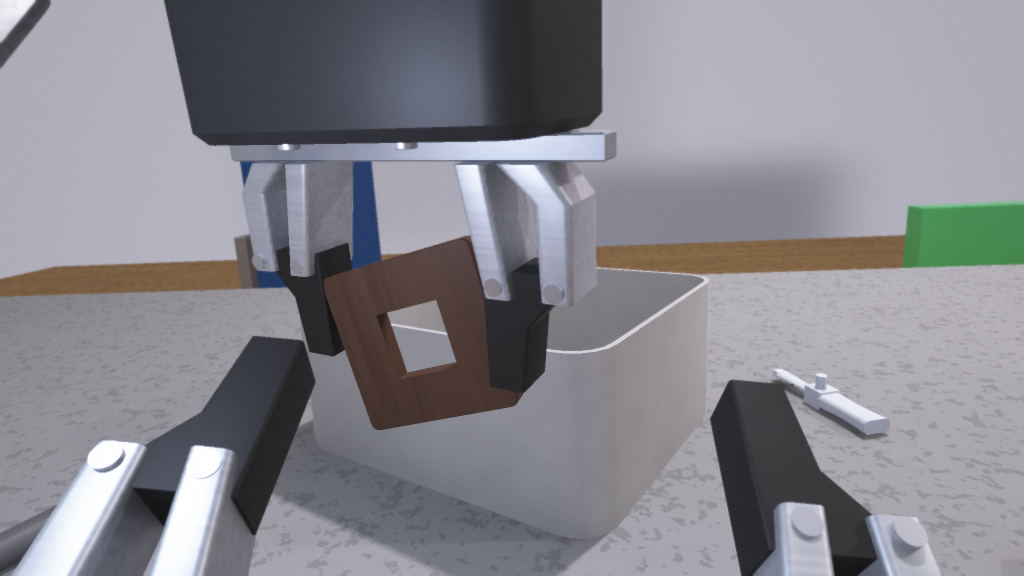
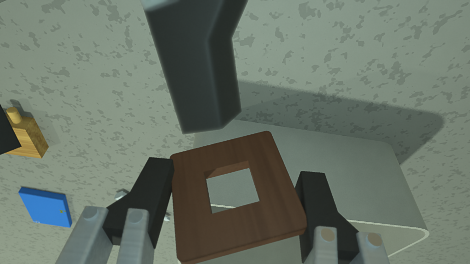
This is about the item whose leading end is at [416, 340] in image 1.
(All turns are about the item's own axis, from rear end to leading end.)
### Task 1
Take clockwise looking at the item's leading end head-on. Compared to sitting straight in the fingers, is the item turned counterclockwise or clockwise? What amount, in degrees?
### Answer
counterclockwise, 17°

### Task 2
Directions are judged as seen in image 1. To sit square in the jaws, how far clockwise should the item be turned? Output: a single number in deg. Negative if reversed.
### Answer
17
